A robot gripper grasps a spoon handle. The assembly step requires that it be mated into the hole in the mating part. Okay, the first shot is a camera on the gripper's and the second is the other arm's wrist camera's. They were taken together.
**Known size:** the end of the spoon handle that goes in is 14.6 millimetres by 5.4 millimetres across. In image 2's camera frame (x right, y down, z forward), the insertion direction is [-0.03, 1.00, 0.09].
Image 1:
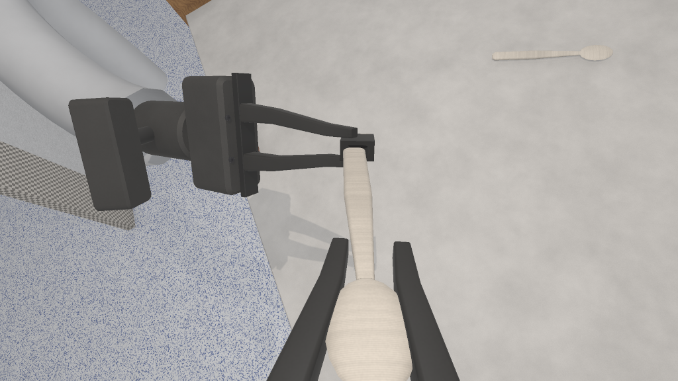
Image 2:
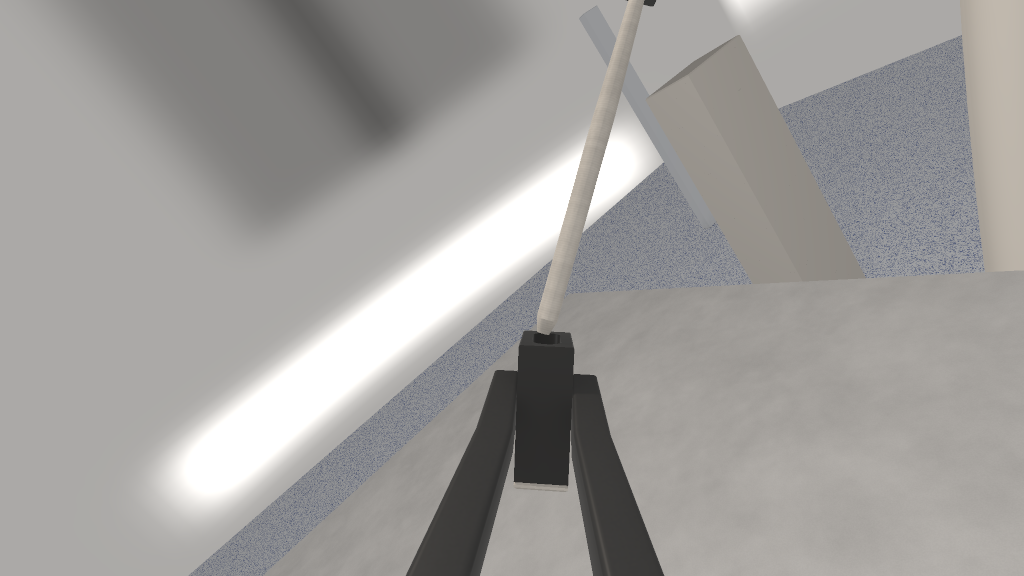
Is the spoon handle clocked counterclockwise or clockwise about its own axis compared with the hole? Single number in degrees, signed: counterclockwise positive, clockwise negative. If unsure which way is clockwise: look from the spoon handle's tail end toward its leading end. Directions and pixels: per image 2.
1

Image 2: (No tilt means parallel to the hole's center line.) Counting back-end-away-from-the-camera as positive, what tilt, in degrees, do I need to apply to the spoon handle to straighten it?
-4 degrees

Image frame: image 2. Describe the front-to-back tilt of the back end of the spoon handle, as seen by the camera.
Leaning away from the camera

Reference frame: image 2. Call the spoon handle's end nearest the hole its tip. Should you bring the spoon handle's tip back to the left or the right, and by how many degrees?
The right, 13°

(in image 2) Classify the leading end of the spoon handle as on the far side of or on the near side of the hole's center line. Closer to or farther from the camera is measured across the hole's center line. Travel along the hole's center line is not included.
near side

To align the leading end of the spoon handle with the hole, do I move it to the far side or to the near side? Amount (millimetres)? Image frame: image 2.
far side, 2 mm
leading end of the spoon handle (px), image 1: [353, 149]
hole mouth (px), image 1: [357, 150]
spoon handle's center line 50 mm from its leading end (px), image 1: [357, 186]
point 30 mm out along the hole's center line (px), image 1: [355, 159]
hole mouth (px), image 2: [546, 338]
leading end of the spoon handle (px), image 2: [542, 332]
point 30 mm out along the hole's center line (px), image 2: [551, 228]
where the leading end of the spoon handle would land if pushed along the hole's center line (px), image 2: [542, 339]
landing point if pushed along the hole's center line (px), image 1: [354, 149]

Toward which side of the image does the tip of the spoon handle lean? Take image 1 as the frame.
Left

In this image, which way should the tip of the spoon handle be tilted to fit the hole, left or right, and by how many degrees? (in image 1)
Right, 4 degrees
